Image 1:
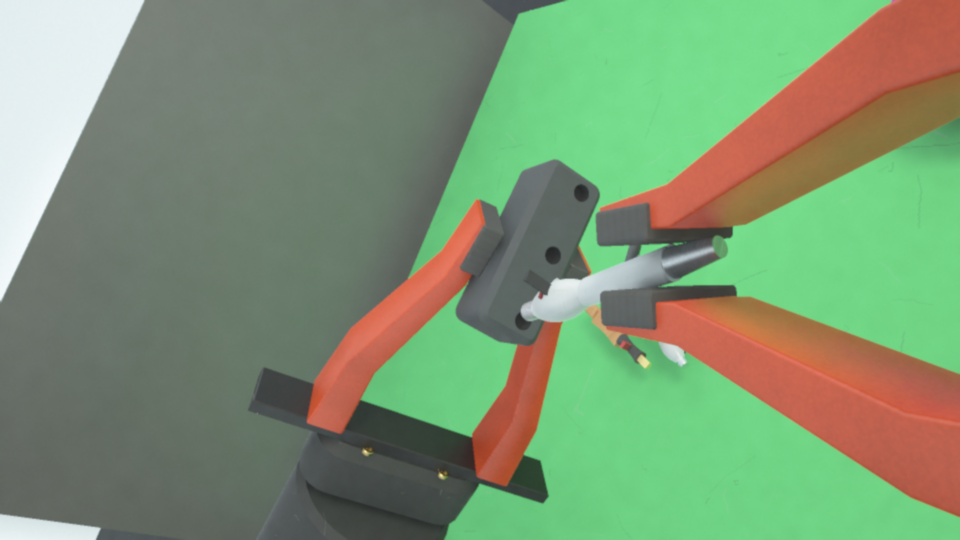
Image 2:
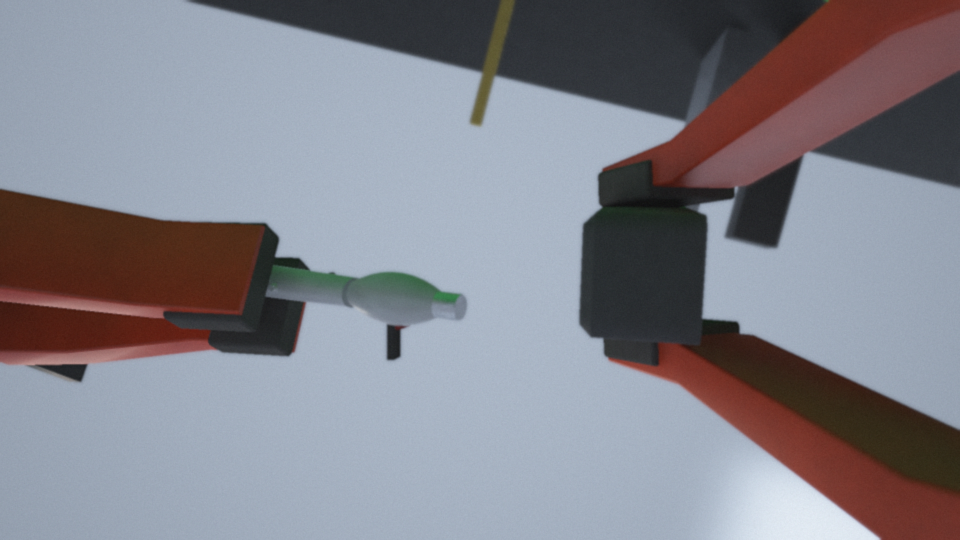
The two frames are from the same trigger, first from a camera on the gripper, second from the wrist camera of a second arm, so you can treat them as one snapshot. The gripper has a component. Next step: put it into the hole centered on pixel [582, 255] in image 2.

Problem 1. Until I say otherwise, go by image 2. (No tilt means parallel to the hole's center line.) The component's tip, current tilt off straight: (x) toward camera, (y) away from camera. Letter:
x
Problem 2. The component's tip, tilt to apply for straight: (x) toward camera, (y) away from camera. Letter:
y
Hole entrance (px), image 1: (523, 320)
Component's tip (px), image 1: (528, 312)
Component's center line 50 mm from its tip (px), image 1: (649, 270)
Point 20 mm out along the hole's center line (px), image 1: (553, 323)
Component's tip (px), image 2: (461, 307)
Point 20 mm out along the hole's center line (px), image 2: (483, 251)
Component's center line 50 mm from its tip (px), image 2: (277, 281)
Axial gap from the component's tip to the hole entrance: 24.1 mm
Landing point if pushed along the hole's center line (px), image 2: (579, 314)
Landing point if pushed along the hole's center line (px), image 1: (493, 310)
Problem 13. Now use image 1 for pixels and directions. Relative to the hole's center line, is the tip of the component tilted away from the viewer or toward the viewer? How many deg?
Toward, 7 degrees
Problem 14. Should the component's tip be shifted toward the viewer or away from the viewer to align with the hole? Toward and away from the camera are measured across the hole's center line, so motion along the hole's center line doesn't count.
Away
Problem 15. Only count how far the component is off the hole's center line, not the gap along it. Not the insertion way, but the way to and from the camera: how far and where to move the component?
11.4 mm farther from the camera
